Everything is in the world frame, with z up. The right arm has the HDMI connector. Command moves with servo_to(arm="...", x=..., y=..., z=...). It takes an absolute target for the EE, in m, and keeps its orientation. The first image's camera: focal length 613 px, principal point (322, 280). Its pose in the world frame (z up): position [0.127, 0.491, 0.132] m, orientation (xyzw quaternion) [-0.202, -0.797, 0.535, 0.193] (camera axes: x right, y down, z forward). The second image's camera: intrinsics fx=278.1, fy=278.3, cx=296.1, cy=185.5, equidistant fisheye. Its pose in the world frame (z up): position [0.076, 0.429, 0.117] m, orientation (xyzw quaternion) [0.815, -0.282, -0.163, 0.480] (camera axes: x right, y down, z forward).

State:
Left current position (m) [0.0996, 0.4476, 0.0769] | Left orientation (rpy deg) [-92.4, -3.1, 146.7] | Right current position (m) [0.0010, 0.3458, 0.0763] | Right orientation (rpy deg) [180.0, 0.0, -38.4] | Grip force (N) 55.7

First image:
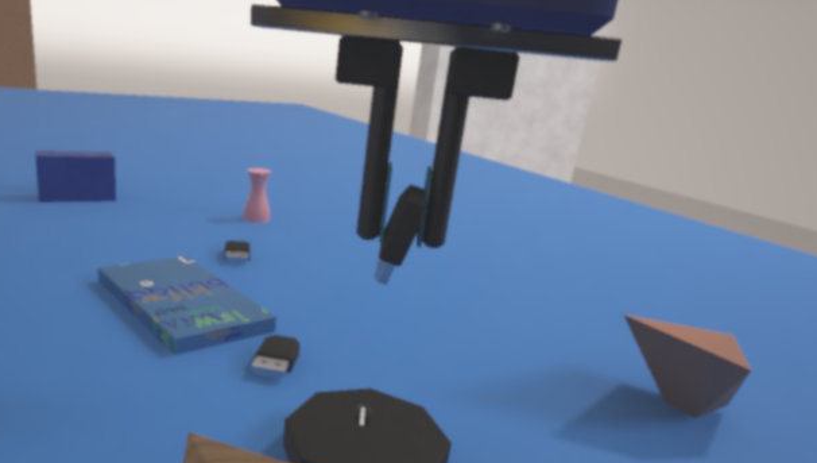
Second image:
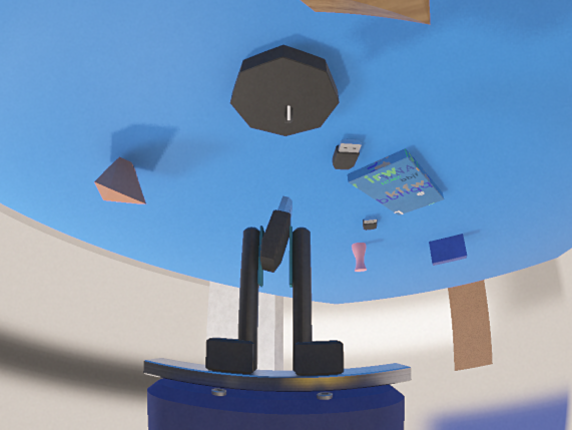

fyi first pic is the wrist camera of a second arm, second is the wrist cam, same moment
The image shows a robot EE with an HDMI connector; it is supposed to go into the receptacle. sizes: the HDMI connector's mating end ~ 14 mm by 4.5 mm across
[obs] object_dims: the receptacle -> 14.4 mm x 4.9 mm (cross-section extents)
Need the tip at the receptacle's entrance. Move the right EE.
servo_to(arm="right", x=0.0029, y=0.3483, z=0.0227)
